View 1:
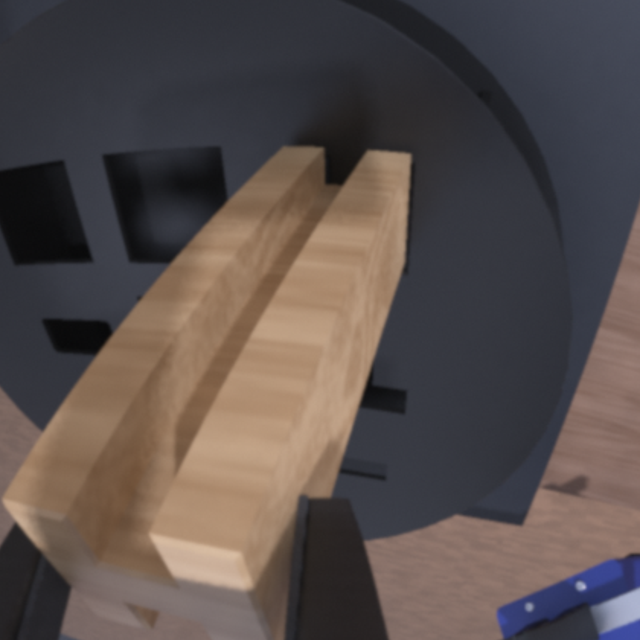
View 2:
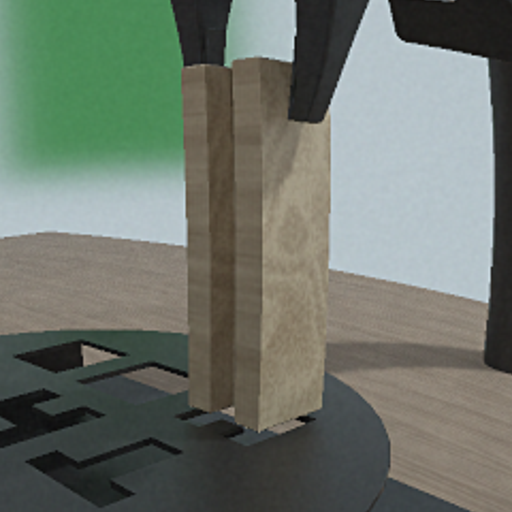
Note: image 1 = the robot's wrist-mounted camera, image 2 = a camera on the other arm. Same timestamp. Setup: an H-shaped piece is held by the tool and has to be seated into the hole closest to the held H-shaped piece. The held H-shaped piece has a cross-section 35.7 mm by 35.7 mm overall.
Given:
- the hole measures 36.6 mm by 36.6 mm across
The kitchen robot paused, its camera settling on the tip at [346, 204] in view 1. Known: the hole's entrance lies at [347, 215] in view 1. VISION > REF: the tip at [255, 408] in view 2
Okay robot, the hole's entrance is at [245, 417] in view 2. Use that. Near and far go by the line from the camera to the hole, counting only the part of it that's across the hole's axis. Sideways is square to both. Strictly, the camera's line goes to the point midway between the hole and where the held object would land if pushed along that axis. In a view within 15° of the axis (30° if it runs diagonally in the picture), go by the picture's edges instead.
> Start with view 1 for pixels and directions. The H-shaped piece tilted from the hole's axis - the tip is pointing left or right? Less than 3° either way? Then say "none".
none
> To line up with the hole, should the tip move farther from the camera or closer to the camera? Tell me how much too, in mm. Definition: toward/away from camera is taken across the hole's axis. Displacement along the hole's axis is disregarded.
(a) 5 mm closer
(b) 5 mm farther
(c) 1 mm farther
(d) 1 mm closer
b
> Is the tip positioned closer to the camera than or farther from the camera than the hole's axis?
closer
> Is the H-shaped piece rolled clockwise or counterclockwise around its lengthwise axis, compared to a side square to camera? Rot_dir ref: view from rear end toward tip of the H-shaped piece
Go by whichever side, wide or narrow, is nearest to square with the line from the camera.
counterclockwise
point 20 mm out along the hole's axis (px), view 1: [330, 245]
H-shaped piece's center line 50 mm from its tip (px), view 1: [294, 294]
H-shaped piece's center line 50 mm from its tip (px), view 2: [258, 276]
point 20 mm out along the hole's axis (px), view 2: [246, 366]
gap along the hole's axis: 3 mm
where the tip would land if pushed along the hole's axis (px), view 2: [255, 414]
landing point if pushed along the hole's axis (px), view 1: [348, 200]
